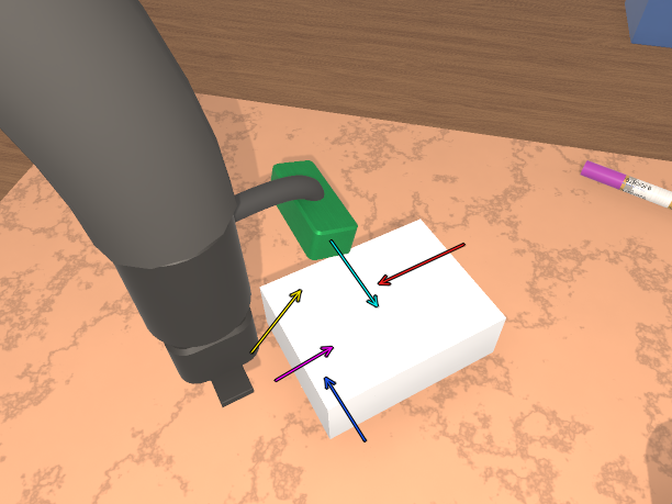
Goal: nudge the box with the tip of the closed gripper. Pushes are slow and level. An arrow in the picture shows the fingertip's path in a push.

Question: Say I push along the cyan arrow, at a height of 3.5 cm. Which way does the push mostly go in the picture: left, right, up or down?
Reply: down

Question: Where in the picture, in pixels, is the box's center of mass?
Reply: (378, 320)

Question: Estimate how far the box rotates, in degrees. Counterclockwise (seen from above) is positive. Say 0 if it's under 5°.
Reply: 0
